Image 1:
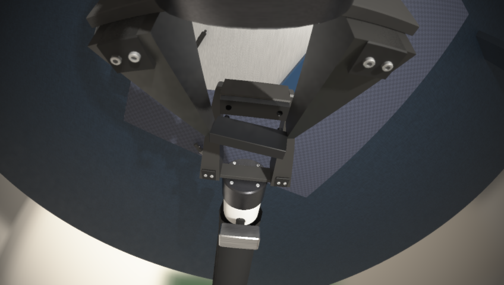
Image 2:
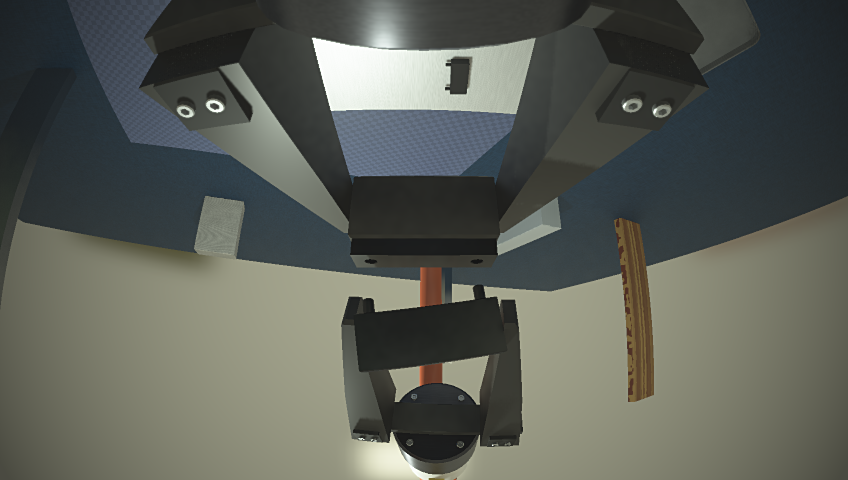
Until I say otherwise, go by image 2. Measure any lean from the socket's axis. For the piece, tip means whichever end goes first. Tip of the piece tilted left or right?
Left
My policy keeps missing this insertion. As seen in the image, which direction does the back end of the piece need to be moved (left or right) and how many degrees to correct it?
Left, 8 degrees
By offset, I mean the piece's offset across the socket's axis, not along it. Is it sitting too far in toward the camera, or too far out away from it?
Too far in toward the camera
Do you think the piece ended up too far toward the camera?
Yes
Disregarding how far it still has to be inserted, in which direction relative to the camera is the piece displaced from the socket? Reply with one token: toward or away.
toward
